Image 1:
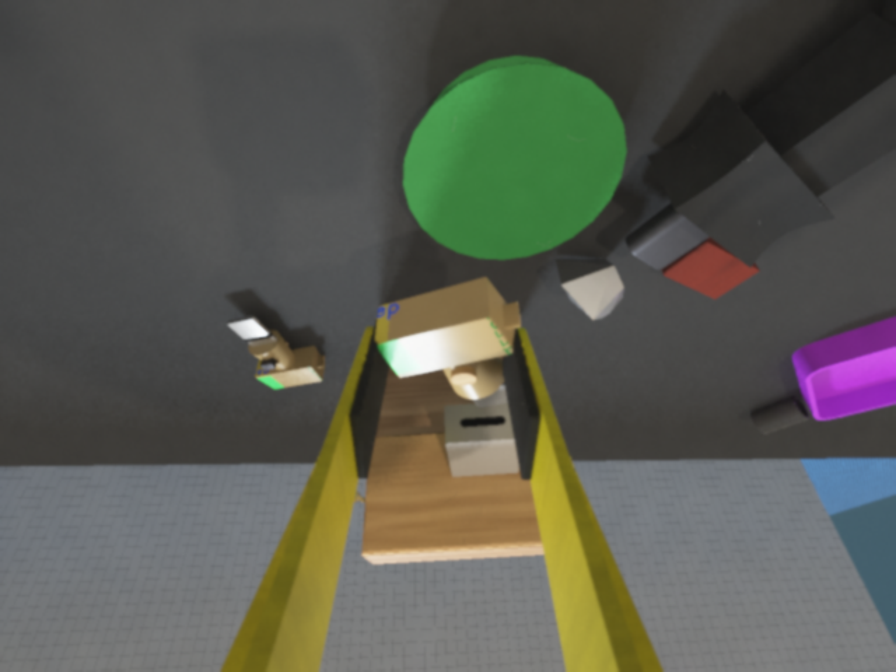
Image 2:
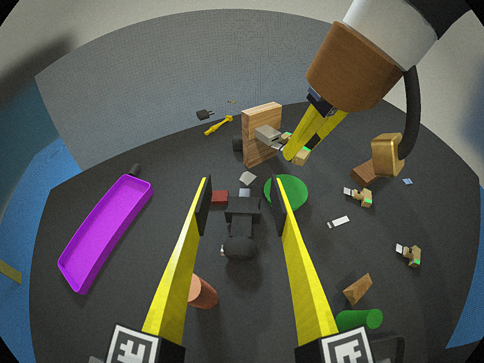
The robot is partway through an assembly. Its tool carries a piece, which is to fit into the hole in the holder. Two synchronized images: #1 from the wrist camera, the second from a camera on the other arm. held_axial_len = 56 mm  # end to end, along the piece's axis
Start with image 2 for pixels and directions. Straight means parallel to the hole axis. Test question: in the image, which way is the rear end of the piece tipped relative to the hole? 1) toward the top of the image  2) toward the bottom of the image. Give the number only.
1
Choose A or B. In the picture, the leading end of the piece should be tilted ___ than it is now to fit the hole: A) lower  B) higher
B
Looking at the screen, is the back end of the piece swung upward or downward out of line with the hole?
upward
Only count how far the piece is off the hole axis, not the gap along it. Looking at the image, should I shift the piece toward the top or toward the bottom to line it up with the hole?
Shift it toward the top of the image.
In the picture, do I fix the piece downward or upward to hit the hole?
Fix it upward in the picture.
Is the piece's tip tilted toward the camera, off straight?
Yes.
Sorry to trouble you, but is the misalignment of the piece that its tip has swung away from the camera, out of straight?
No
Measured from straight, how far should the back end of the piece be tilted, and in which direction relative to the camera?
14°, toward the camera
